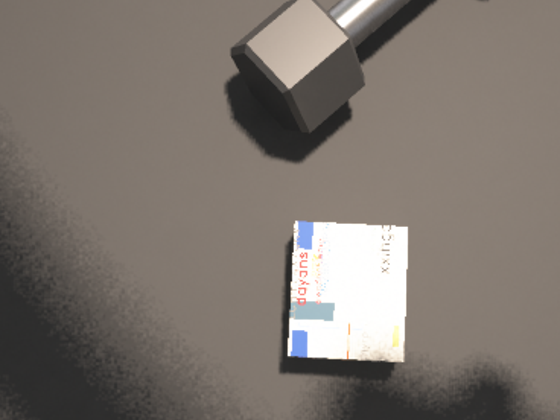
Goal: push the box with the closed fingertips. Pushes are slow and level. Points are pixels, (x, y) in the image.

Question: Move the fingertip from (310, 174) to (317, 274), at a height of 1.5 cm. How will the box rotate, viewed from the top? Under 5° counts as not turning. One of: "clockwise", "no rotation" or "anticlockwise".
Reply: anticlockwise

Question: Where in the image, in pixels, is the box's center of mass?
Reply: (346, 293)

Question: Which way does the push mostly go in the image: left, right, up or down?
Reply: down
